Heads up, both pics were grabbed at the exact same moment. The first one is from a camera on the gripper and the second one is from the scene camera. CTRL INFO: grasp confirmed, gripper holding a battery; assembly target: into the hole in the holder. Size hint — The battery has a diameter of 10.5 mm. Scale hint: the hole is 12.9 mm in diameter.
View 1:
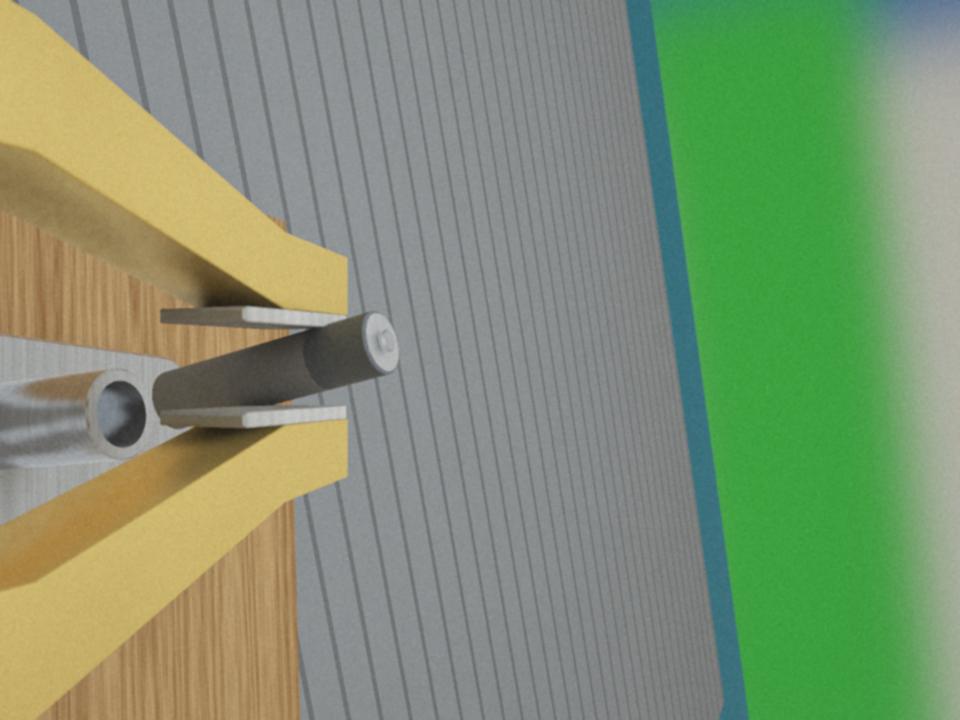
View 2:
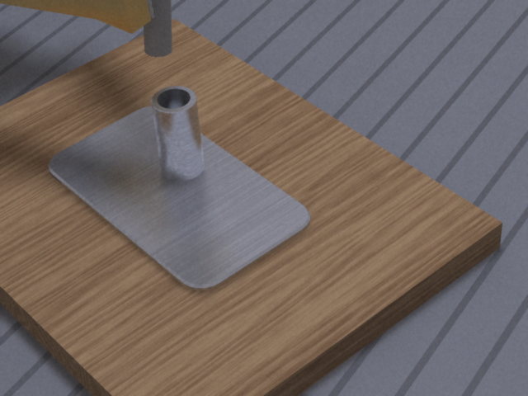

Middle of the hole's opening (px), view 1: (122, 414)
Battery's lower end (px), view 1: (172, 400)
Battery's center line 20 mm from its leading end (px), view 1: (262, 375)
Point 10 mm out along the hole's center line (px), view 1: (163, 409)
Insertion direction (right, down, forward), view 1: [-0.91, 0.10, 0.40]
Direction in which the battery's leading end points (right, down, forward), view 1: [-0.89, 0.23, 0.41]
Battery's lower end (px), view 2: (158, 51)
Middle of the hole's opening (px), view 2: (173, 98)
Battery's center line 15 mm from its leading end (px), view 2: (157, 15)
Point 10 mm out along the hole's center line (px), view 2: (171, 77)
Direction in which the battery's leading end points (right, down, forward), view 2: [-0.02, 0.81, 0.58]
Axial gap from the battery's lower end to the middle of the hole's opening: 18.4 mm
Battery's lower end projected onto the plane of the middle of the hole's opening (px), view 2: (163, 90)
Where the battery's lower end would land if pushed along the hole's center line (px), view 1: (93, 409)

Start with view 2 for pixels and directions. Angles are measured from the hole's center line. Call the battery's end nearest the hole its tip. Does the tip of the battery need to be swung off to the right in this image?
Yes.

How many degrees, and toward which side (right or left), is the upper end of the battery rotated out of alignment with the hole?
5° to the right

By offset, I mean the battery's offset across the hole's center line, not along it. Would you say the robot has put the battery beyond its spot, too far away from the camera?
Yes

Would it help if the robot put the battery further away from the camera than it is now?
No

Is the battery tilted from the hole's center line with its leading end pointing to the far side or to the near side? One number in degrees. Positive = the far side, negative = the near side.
-5

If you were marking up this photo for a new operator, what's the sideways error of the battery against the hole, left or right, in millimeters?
Left, 3.4 mm

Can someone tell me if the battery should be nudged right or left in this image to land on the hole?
It should be nudged right.

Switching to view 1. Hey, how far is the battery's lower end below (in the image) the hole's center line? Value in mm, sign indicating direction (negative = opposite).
-1.5

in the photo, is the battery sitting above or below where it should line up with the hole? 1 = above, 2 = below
1

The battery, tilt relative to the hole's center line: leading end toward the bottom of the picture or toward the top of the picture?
Down

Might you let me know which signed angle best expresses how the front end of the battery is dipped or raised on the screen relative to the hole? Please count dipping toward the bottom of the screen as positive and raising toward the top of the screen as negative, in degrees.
+7°
